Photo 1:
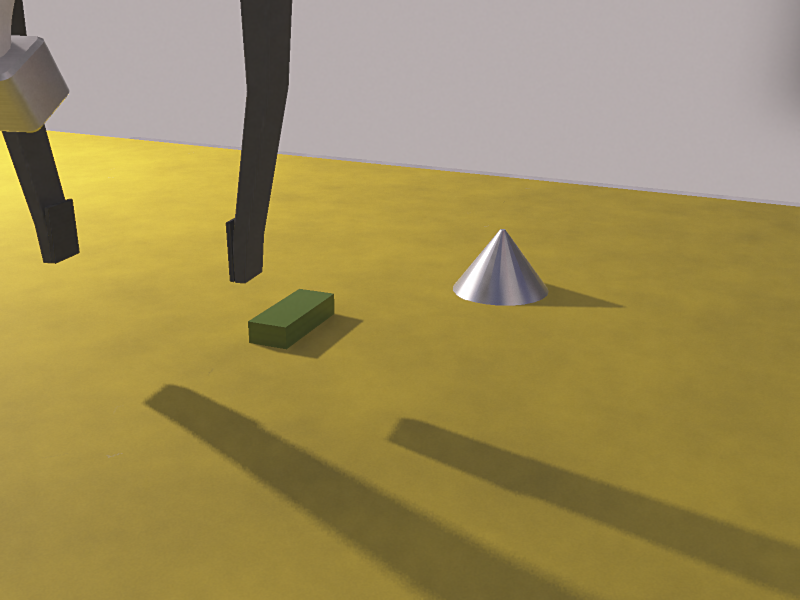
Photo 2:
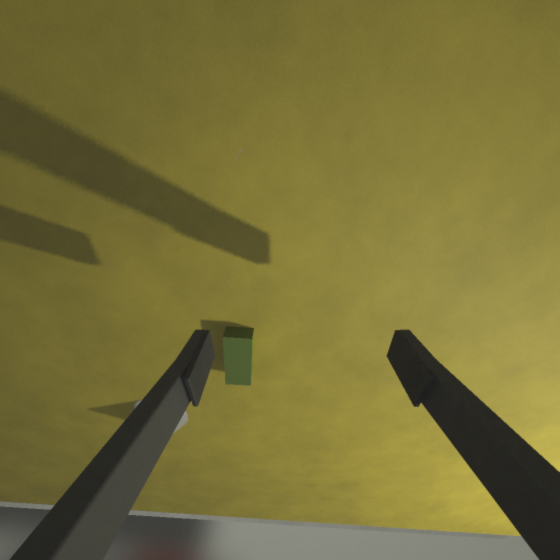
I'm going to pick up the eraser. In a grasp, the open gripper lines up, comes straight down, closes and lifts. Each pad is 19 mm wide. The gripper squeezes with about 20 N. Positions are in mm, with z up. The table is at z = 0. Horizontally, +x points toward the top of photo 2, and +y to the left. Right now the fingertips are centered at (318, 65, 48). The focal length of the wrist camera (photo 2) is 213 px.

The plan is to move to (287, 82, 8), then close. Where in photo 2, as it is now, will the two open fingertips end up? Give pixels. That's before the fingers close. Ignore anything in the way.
(211, 333) and (333, 333)

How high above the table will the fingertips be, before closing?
8 mm

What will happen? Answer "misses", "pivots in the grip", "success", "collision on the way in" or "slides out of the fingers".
slides out of the fingers

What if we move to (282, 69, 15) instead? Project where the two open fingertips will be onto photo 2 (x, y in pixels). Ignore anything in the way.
(227, 346) and (352, 346)

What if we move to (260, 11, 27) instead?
(305, 380) and (430, 380)
